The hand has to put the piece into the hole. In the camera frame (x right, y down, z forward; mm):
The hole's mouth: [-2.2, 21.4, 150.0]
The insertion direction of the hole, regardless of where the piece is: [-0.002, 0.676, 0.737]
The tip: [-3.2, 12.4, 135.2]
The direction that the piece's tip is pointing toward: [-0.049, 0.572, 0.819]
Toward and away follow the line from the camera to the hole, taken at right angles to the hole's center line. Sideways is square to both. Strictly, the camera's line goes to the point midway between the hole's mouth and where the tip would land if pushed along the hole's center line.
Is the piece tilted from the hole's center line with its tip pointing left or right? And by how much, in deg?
2 degrees left
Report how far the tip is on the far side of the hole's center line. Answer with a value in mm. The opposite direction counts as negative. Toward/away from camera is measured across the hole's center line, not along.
-3
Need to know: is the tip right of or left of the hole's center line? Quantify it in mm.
1 mm left
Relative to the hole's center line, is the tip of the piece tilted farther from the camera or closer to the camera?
farther
